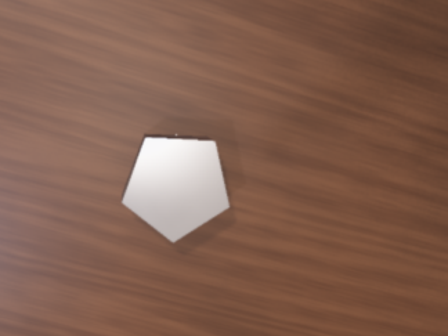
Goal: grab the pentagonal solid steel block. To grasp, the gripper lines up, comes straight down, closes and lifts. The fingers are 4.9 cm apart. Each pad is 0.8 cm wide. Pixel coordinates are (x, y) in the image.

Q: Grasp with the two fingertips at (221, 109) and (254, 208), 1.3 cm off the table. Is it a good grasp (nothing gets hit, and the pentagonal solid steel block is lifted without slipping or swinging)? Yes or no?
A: No
